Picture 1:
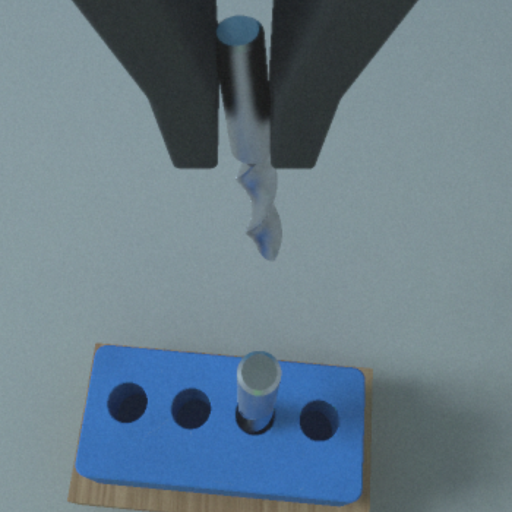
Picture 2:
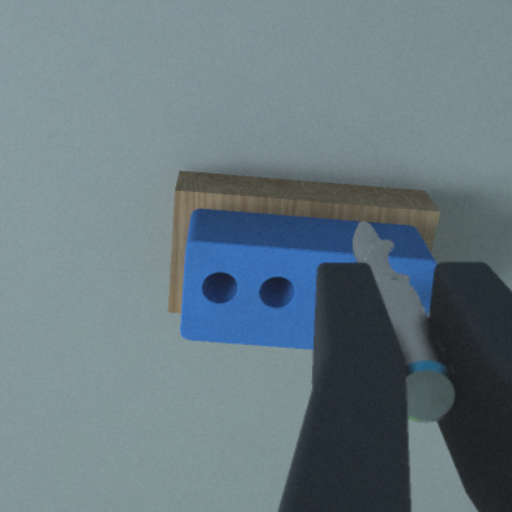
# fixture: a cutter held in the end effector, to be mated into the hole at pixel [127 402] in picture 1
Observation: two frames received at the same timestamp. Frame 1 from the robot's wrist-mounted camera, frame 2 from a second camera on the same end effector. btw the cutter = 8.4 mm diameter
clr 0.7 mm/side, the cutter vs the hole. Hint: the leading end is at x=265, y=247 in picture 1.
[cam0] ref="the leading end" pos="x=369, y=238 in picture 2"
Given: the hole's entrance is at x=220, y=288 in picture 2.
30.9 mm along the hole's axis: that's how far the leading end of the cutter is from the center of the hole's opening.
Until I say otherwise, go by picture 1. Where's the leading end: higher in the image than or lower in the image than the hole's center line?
Higher
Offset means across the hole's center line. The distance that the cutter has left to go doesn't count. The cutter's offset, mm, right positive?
33.6 mm
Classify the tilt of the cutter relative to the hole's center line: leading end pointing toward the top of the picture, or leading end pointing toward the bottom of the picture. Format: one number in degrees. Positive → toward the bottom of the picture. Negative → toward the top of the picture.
9
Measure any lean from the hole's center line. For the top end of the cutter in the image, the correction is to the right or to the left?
right
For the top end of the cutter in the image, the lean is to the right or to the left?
left
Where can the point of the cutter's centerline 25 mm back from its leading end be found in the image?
x=257, y=187
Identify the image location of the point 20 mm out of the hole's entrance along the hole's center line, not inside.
x=116, y=387
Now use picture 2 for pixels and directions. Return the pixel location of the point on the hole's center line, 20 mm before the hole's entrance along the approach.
x=218, y=327
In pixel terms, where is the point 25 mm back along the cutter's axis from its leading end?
x=382, y=275
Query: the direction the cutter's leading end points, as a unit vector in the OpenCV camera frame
[0.10, -0.23, 0.97]
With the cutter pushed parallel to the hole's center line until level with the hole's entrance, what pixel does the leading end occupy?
x=348, y=187
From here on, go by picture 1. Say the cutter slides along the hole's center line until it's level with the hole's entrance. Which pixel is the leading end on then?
x=262, y=287
